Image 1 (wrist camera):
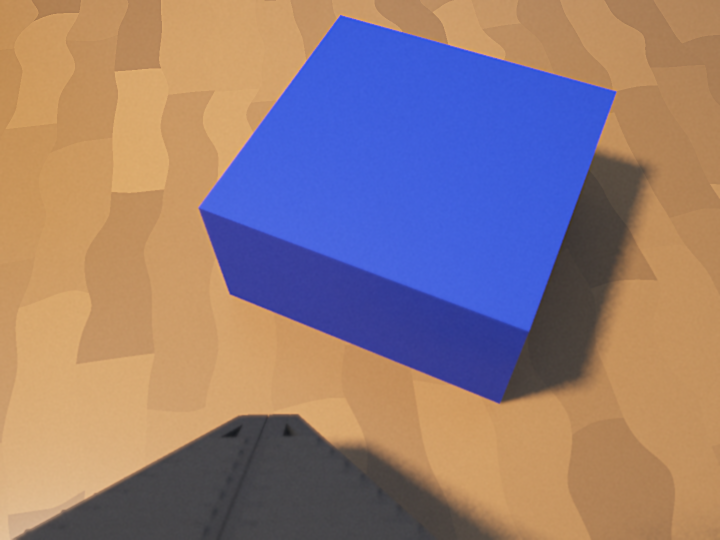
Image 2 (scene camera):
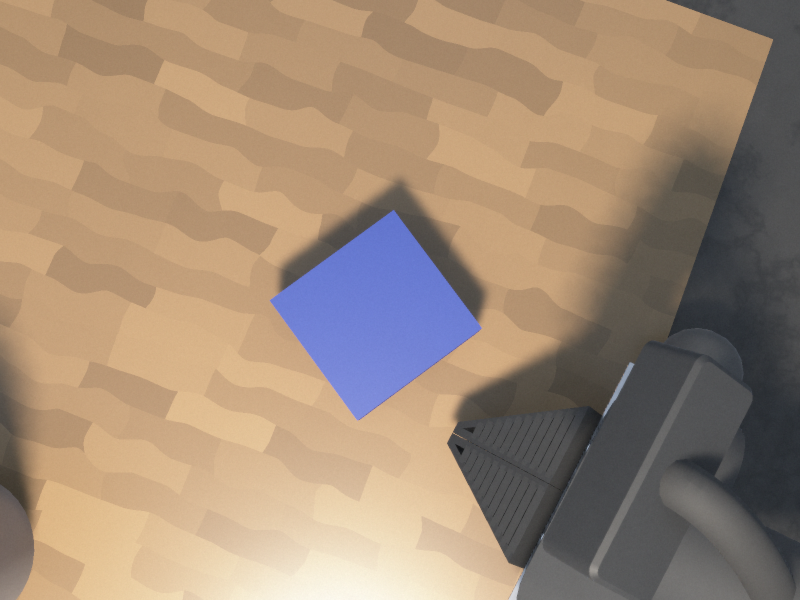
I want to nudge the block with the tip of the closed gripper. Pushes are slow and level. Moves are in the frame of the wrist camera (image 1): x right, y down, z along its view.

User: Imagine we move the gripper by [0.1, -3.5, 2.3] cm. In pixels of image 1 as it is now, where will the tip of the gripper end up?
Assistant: [292, 237]

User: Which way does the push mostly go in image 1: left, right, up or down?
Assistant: up

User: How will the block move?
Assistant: It slides, and turns clockwise by about 20° (seen from above).
